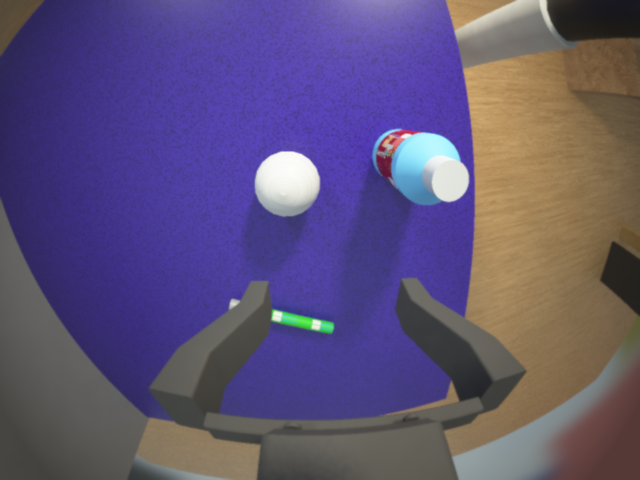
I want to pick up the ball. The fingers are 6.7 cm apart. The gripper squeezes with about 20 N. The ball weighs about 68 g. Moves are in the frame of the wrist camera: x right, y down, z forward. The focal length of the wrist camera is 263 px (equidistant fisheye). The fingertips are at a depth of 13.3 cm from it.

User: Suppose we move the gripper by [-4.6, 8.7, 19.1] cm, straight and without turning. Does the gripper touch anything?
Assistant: No.

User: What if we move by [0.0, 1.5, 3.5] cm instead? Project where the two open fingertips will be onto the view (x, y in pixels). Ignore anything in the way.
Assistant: [281, 308] and [381, 306]

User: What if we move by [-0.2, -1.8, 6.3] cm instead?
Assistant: [283, 255] and [372, 254]

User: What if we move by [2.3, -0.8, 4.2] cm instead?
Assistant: [316, 273] and [412, 271]

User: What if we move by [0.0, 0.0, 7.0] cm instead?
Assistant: [287, 278] and [372, 277]

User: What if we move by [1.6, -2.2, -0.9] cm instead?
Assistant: [300, 256] and [433, 254]

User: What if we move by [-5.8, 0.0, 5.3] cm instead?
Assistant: [208, 279] and [296, 281]

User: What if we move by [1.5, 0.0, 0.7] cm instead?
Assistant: [299, 296] and [418, 291]

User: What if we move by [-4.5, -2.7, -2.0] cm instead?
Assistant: [172, 245] and [311, 244]
